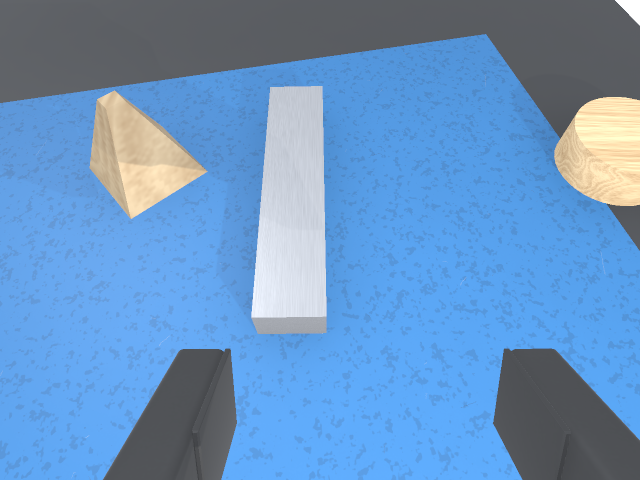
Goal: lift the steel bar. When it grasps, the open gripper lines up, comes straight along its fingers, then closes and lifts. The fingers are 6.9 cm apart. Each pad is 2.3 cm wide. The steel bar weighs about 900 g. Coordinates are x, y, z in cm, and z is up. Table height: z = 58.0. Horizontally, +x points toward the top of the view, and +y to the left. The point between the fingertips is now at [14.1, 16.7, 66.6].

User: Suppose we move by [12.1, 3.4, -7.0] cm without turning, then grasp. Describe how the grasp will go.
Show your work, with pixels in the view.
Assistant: Open fingertips: [220, 191] and [344, 190]
Their height above the table: 1.6 cm
Way in: clear.
The fingers overlap it by 2.3 cm from their tips.
Width at the pads: 3.4 cm
Once gripped, the pads press on it head-on.
Weight: about 900 g
Center of mass: [294, 193]
The pads can hold that.
Answer: It's held firmly, and lifts cleanly.

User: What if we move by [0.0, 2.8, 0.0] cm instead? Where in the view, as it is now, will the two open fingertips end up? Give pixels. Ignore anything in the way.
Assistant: [129, 387] and [391, 388]

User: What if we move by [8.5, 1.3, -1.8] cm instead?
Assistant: [233, 180] and [403, 179]

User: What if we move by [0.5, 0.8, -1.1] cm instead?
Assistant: [216, 377] and [453, 377]
